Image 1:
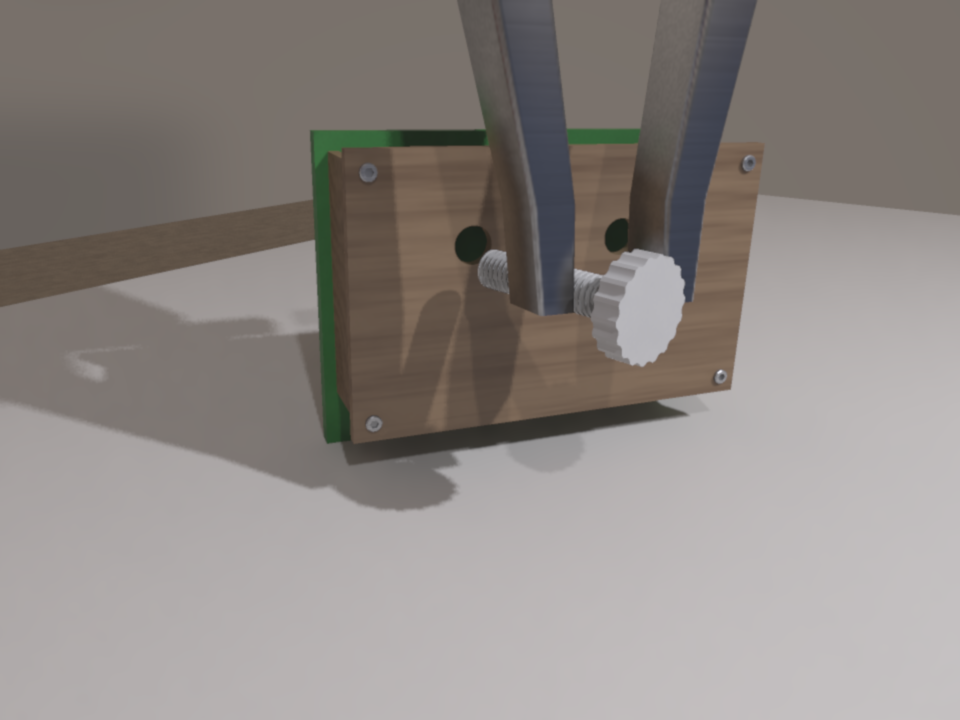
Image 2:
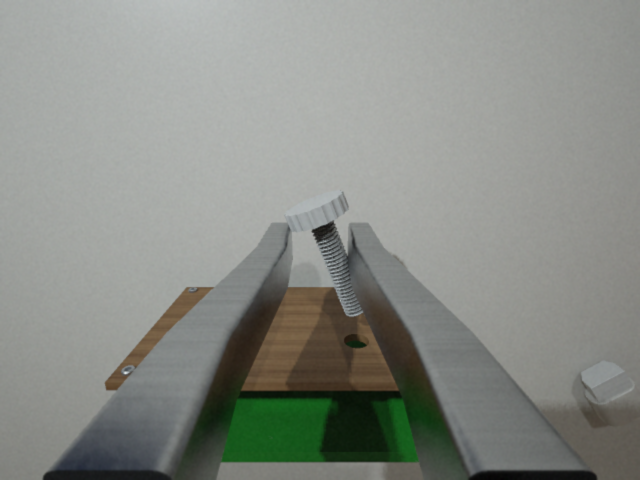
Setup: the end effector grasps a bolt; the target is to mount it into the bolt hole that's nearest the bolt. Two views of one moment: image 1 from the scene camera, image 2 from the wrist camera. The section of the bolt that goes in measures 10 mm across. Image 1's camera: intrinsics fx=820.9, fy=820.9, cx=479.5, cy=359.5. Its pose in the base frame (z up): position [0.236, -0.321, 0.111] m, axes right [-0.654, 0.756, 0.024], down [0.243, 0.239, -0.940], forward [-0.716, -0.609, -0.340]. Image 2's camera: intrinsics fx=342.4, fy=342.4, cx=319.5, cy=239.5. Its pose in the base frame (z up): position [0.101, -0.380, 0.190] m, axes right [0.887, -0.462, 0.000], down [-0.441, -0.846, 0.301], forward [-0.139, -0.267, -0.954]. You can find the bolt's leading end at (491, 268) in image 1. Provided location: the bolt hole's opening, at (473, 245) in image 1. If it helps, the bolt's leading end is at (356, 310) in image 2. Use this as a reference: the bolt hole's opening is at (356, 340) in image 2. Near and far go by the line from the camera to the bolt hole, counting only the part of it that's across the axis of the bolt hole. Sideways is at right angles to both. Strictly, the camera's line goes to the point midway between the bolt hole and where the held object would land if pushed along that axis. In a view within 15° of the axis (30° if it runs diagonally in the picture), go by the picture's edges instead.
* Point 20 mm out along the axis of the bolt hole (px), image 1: (503, 262)
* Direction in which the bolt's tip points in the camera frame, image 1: [-0.68, -0.26, 0.68]
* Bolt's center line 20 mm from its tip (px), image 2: (339, 268)
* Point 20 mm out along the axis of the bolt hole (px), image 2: (357, 297)
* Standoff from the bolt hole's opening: 12.6 mm
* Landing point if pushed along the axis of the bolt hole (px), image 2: (355, 336)
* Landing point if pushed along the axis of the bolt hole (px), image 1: (473, 257)
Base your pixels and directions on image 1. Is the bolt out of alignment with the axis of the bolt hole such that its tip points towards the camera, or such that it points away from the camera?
Towards
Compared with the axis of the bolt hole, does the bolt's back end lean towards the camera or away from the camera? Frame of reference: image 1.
Away
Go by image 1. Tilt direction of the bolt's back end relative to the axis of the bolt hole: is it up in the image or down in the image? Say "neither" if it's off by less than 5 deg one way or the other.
Up
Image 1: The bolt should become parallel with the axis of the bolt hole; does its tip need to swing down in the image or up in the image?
Up
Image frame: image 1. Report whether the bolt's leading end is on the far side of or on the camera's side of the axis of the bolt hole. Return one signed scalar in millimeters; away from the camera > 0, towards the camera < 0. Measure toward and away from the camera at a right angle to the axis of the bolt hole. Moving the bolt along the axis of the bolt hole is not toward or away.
1.8
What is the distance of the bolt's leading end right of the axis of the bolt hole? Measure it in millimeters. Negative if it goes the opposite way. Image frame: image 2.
-0.4
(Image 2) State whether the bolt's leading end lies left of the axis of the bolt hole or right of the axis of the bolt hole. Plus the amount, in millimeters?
0.4 mm left
